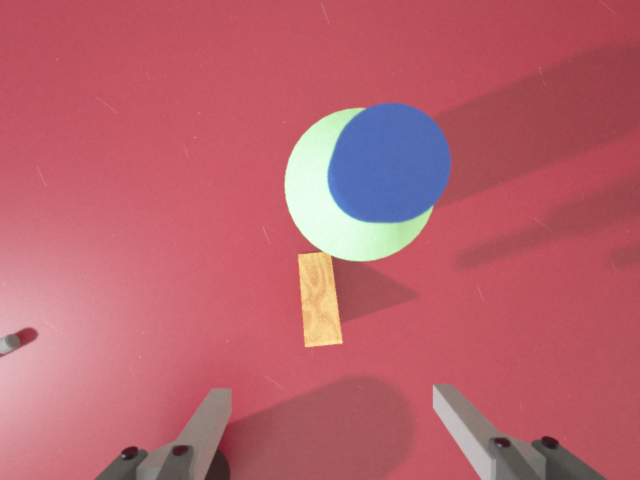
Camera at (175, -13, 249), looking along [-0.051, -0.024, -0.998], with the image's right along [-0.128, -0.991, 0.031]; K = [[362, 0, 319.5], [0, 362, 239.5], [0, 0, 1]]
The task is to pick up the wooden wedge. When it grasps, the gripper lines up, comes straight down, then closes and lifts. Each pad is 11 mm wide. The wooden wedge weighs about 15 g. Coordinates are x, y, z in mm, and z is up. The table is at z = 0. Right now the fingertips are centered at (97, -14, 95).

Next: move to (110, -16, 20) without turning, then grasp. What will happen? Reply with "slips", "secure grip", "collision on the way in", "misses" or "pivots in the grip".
secure grip
